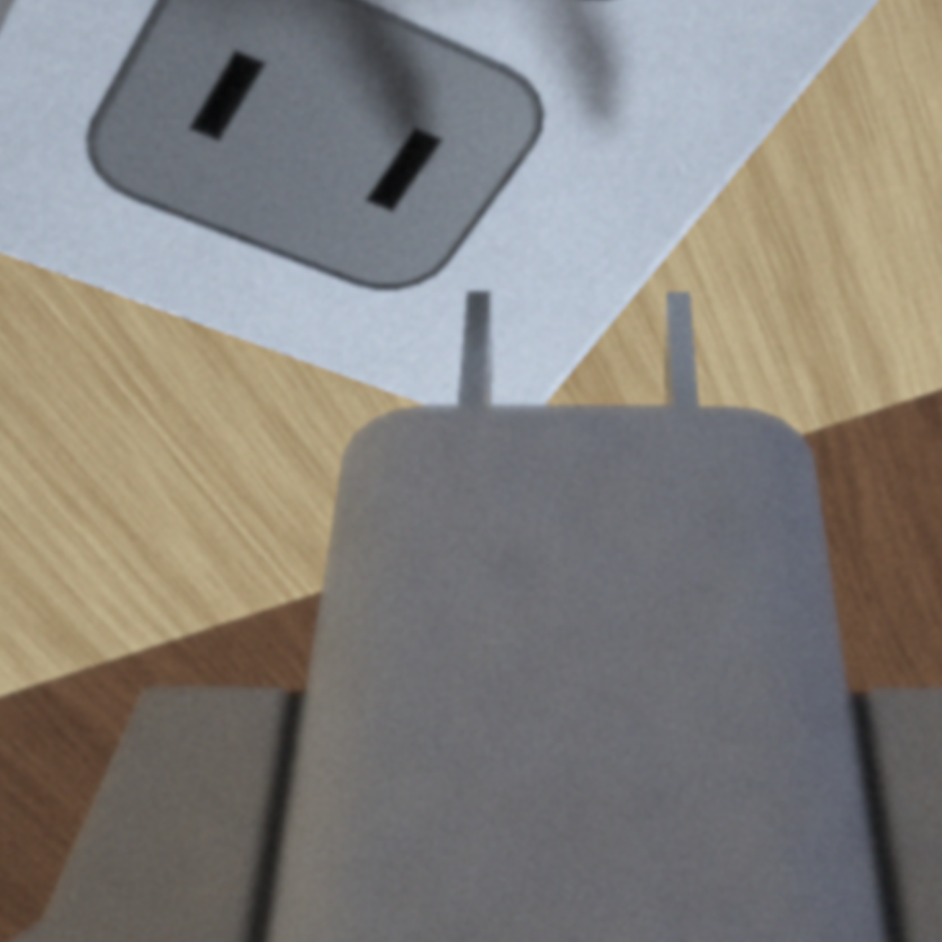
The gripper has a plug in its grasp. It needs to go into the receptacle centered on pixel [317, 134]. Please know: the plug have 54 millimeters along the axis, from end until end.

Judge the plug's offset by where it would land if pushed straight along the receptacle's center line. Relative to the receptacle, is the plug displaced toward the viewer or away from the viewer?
Away from the viewer
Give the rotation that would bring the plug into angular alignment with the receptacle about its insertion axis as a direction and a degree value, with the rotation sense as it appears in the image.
clockwise 32 deg
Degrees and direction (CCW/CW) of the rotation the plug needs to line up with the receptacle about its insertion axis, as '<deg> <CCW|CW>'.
32 CW
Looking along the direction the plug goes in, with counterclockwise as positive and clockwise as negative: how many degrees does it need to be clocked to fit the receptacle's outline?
-32°
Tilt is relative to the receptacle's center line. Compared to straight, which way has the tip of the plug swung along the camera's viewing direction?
Away from the camera
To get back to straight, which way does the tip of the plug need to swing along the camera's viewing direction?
Toward the camera
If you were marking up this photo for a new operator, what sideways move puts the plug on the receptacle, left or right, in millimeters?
Left, 15.9 mm
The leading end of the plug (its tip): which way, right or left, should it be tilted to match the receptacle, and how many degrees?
Left, 6°
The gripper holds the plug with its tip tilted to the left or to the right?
The tip is tilted to the right.
